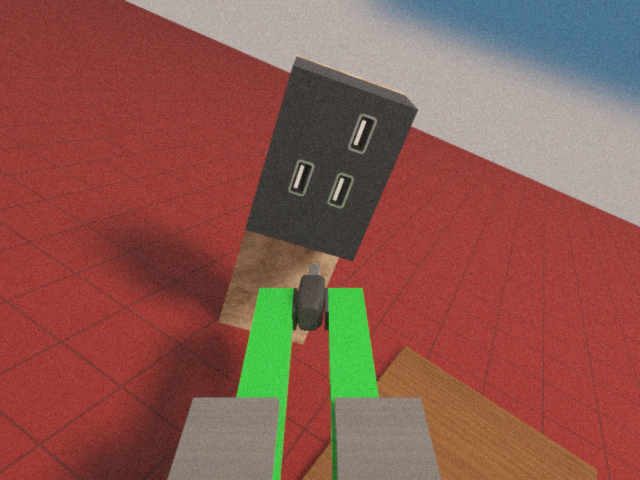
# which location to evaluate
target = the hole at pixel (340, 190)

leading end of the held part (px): x=315, y=276
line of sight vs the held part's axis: 29 degrees
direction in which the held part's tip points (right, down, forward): [0.07, -0.41, 0.91]
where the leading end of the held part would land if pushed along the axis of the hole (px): x=315, y=275
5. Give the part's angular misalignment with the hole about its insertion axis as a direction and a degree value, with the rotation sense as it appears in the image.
anticlockwise 19 deg
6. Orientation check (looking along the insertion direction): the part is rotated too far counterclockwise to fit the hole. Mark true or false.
True
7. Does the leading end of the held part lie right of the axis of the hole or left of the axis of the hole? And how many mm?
left, 11.6 mm
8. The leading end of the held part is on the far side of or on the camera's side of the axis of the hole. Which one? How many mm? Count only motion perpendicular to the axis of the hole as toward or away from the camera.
far side, 39.2 mm
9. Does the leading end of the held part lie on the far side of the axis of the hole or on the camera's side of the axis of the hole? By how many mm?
far side, 39.2 mm
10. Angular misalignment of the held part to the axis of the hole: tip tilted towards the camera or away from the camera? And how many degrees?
away, 3 degrees
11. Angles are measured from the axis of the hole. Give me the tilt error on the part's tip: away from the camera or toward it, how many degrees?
Away from the camera, 3°
